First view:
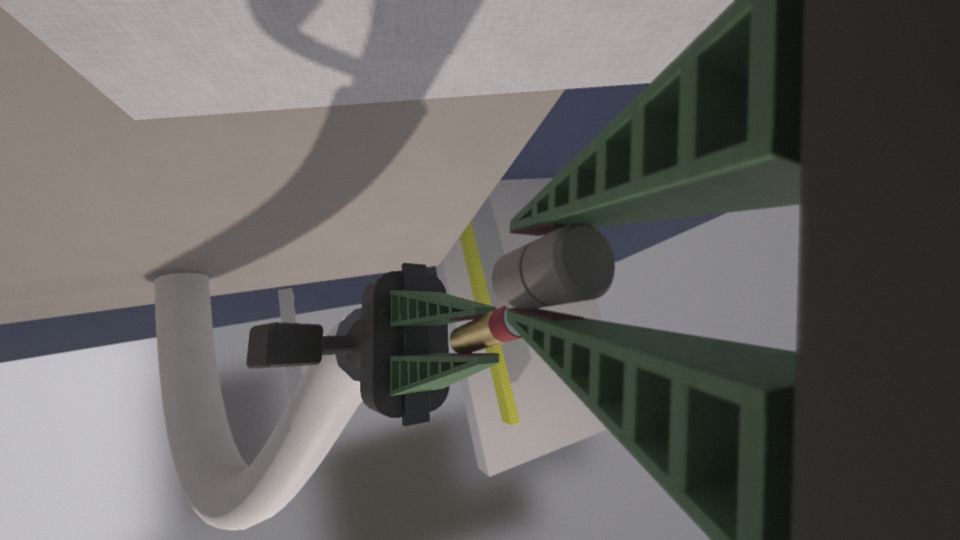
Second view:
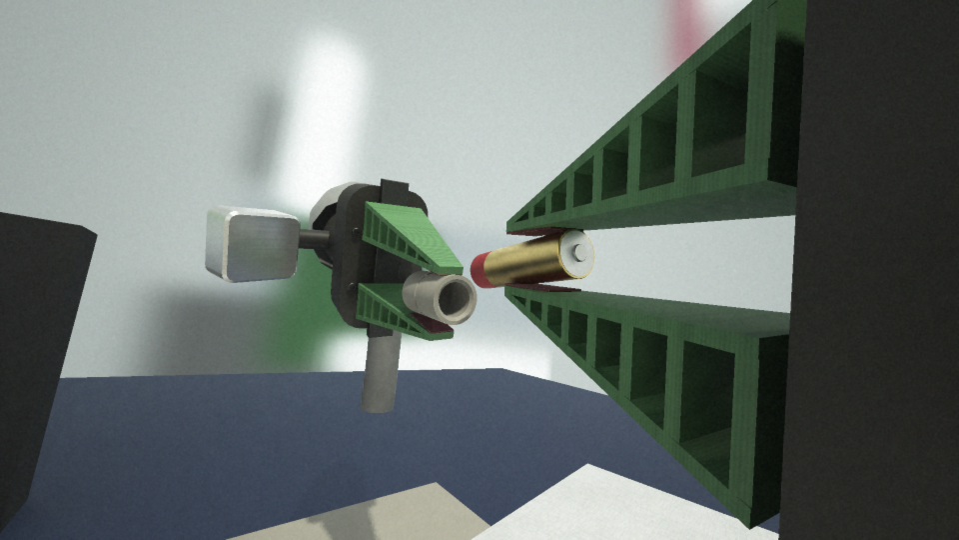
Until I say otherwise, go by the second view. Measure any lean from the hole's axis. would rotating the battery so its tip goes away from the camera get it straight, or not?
no
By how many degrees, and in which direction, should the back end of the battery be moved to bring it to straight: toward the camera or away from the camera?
6°, away from the camera
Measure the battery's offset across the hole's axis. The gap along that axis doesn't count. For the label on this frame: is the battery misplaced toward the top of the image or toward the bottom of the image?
Top
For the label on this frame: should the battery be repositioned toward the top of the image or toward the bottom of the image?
Bottom
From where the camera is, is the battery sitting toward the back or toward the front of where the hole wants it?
back
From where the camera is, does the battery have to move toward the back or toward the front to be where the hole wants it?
front
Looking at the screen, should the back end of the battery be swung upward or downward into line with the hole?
downward
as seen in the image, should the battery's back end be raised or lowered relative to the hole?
it should be lowered.
